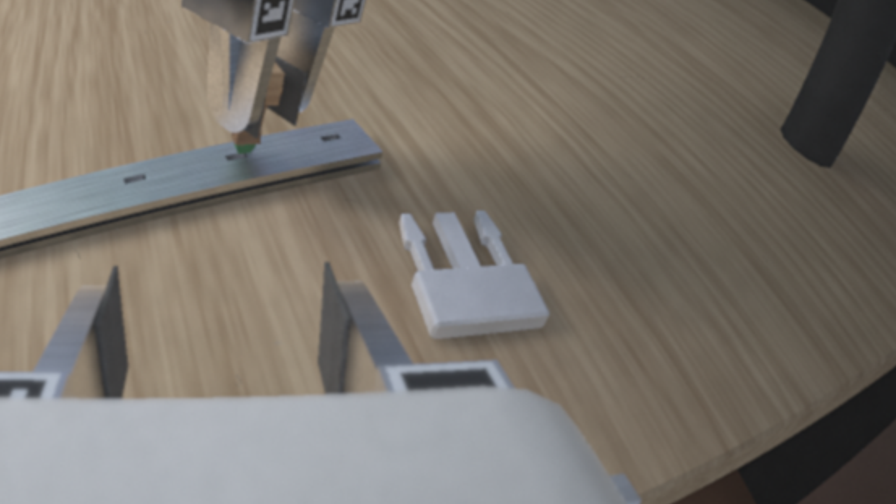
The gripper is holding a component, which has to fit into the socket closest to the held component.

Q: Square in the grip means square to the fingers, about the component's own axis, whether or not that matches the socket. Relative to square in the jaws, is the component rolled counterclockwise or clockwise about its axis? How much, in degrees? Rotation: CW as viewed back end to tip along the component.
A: Unclear from this view: somewhere between 38 degrees clockwise and 6 degrees clockwise. A closer look or another angle would help.
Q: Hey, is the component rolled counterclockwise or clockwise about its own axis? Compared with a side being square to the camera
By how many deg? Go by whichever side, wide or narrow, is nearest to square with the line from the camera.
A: Unclear from this view: somewhere between 13 degrees counterclockwise and 46 degrees counterclockwise. A closer look or another angle would help.
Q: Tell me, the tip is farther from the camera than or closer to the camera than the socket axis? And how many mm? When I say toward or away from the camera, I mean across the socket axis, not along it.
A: farther, 1.0 mm
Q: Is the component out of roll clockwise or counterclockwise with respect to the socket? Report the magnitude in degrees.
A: Unclear from this view: somewhere between 19 degrees clockwise and 14 degrees counterclockwise. A closer look or another angle would help.
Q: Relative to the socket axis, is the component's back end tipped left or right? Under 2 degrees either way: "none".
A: right
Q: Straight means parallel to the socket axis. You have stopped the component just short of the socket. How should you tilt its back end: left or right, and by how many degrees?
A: Left, 8°
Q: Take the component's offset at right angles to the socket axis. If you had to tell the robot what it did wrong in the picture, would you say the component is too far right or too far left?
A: I'd say it's too far right.
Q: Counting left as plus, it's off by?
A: -2.8 mm
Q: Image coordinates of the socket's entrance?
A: (236, 156)
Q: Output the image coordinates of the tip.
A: (243, 152)
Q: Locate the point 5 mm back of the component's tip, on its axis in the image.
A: (245, 141)
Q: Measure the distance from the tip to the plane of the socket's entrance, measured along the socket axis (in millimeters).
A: 1.3 mm
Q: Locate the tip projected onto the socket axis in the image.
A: (236, 153)
